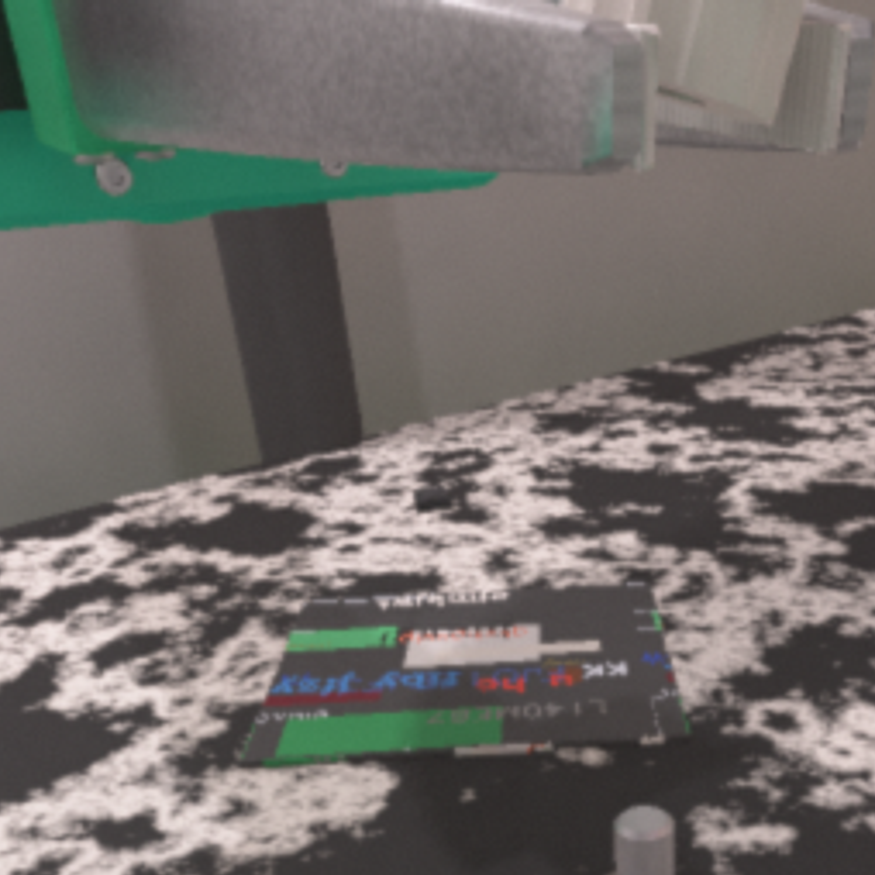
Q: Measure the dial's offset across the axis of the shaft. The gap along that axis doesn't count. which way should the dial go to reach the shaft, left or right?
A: left

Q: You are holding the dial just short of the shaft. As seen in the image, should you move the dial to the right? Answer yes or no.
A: No

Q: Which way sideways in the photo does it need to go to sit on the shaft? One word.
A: left

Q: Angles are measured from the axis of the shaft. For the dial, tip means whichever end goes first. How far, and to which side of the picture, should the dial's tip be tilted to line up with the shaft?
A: 16.1° to the right

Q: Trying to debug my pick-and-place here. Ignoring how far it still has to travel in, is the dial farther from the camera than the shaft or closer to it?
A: Farther

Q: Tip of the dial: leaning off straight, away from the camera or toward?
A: Toward
